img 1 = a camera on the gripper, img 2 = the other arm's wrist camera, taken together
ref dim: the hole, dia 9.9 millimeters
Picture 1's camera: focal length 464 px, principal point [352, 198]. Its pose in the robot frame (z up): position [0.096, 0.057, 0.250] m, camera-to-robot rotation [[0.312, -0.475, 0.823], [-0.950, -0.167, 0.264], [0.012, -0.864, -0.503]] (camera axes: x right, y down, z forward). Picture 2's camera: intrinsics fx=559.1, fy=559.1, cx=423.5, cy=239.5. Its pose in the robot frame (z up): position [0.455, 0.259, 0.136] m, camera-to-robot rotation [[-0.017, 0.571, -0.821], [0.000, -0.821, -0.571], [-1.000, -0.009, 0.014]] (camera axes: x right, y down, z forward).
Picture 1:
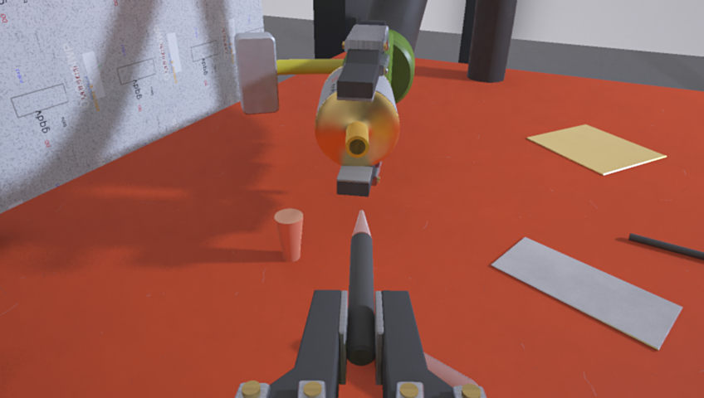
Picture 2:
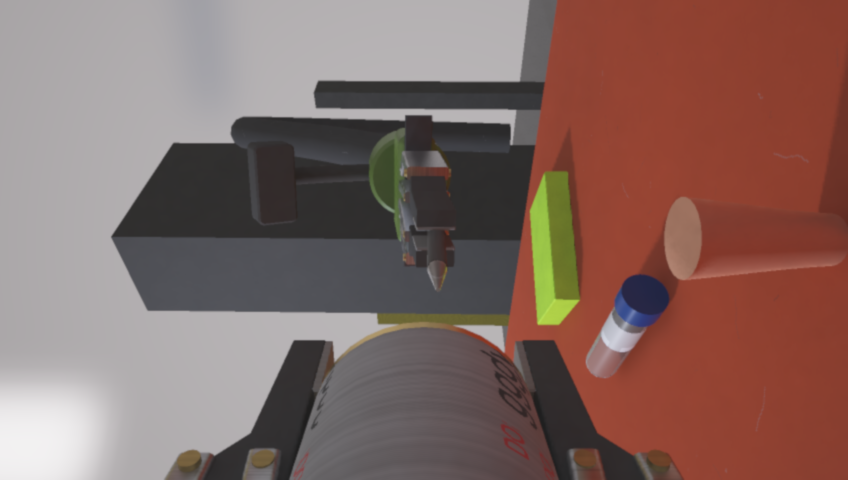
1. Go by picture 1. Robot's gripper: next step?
Shift the gripped dropper 2 mm left and 6 mm closer to the camera. Then guide it straight in.
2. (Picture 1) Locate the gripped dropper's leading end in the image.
[361, 211]
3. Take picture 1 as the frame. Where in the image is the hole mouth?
[357, 147]
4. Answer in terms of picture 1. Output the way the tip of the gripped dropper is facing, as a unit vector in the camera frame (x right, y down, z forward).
[0.02, -0.50, 0.87]
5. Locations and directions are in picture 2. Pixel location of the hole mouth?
[423, 364]
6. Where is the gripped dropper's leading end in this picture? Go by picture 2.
[438, 289]
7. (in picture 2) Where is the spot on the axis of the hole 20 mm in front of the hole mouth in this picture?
[423, 334]
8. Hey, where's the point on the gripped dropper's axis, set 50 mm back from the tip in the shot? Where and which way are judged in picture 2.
[436, 250]
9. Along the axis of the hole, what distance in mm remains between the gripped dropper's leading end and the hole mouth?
65 mm
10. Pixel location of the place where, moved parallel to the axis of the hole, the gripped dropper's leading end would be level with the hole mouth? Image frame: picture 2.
[443, 370]
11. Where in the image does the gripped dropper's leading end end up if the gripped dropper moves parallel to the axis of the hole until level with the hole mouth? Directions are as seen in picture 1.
[360, 156]
